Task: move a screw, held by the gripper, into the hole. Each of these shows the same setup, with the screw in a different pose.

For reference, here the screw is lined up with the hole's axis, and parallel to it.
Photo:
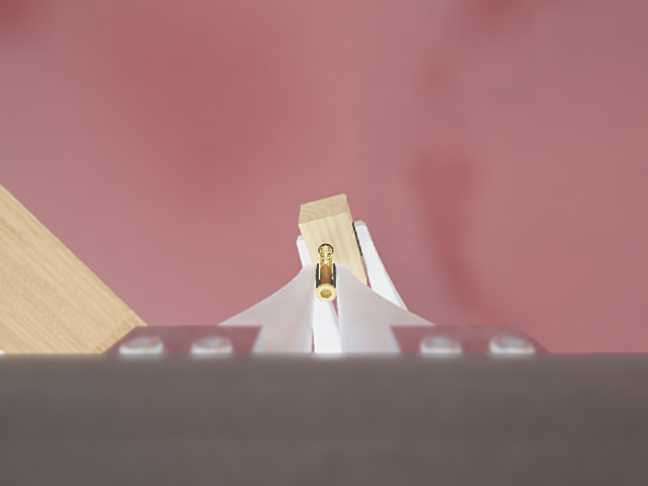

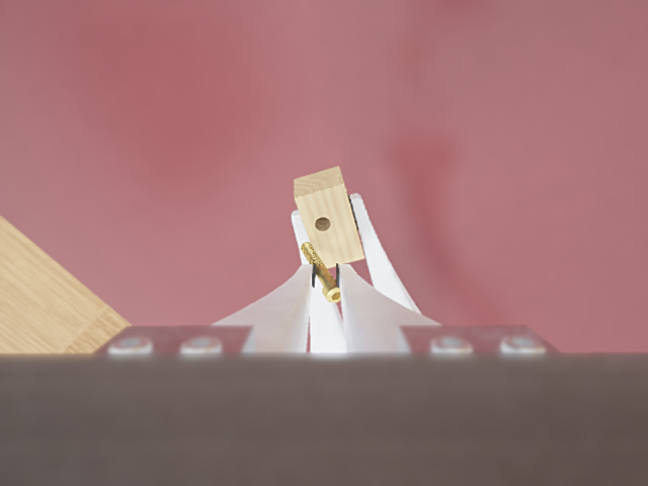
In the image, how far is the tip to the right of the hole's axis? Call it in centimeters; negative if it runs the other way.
-0.8

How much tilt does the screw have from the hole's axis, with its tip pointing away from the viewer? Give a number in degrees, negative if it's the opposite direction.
-10

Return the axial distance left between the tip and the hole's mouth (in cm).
0.3

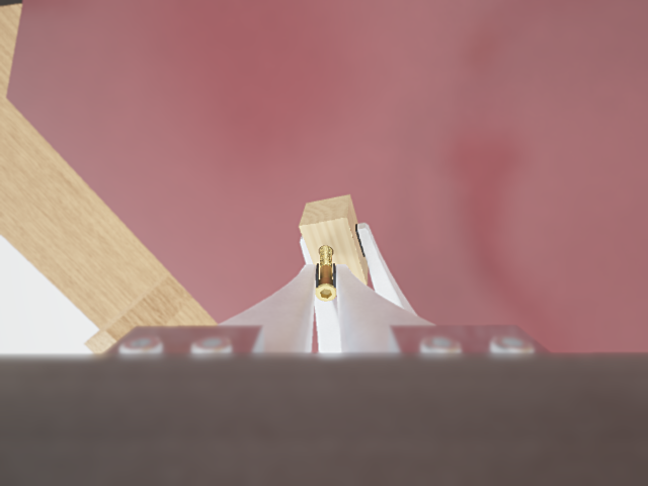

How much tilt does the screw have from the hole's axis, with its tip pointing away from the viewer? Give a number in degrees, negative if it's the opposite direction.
6

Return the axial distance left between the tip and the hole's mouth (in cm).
0.1

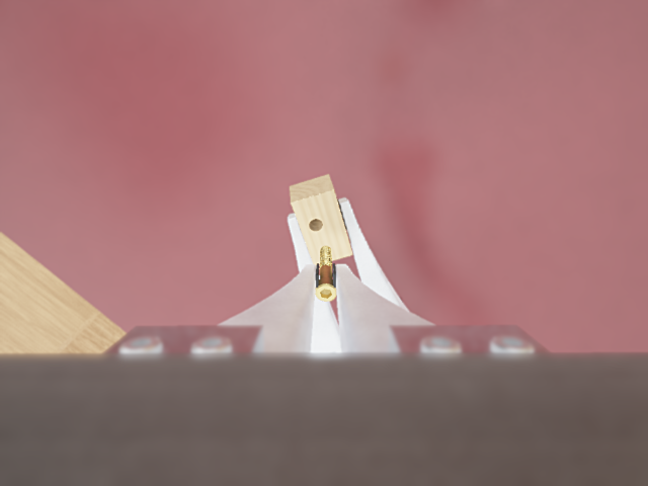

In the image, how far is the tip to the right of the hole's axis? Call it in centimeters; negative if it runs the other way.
0.2

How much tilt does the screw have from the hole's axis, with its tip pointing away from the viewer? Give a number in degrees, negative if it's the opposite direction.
2

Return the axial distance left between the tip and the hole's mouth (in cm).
2.2
